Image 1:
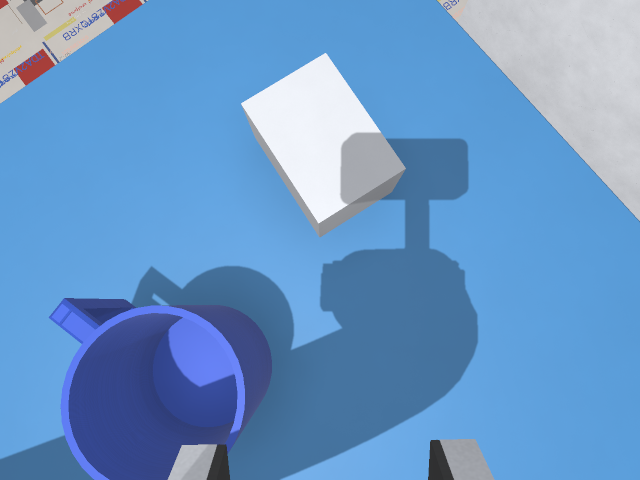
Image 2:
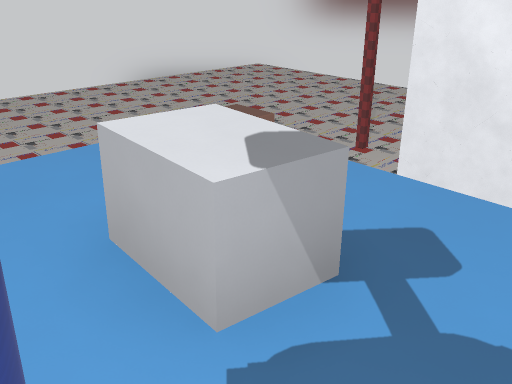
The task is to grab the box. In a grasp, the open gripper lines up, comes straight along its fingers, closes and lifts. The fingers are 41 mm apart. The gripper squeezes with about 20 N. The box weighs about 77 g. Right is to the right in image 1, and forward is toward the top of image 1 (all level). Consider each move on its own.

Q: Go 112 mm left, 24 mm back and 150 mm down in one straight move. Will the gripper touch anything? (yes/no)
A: yes

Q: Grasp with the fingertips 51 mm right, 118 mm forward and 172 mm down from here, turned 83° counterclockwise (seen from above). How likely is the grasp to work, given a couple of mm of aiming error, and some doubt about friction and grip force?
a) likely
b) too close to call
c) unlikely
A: c

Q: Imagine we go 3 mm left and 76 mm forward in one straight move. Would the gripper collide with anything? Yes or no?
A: No

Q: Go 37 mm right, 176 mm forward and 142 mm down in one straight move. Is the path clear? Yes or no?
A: Yes
